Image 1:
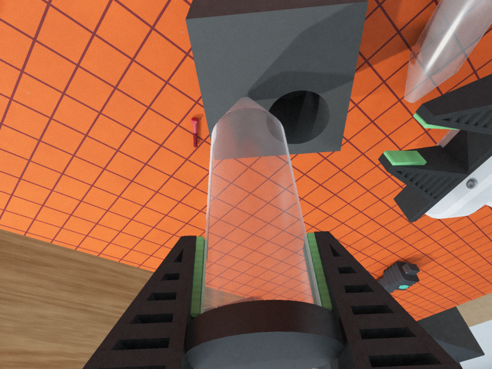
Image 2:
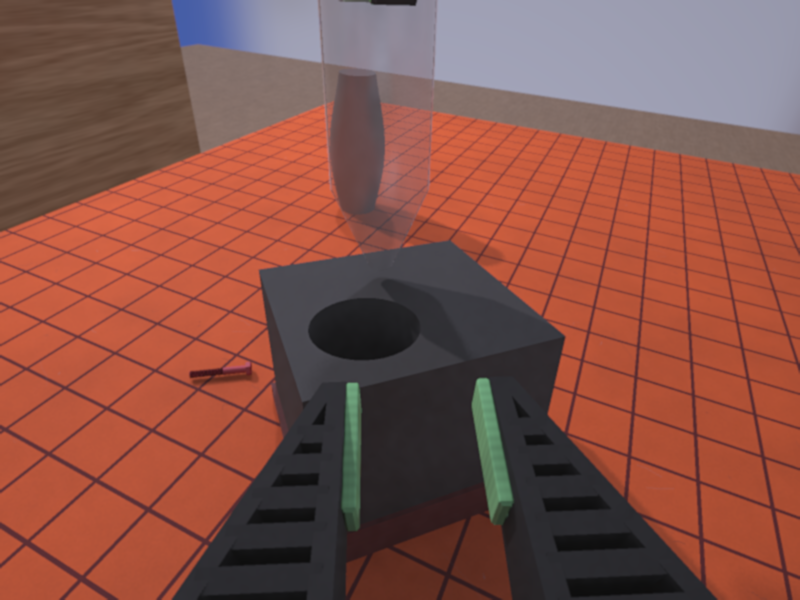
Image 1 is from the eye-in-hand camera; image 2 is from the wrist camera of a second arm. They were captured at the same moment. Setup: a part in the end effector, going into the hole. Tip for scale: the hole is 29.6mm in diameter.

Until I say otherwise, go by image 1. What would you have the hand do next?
Shift the part 22.3 mm right and 15.4 mm farther from the camera. Then slide it straight in.
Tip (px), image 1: (245, 104)
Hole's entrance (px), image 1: (297, 119)
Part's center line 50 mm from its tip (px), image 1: (251, 189)
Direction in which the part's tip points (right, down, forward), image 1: [-0.04, -0.73, 0.69]
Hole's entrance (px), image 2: (364, 326)
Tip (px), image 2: (380, 265)
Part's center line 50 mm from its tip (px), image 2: (378, 89)
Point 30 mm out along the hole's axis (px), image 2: (361, 218)
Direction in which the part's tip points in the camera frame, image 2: [-0.01, 0.85, 0.53]
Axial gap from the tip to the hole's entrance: 4.7 mm
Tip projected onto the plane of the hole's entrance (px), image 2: (380, 278)
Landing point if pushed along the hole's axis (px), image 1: (245, 98)
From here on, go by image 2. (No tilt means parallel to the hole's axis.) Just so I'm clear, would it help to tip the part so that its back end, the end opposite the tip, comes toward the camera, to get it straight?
No
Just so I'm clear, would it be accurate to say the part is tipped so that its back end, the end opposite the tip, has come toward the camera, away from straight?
Yes
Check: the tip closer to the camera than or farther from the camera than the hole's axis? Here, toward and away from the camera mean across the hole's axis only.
Farther
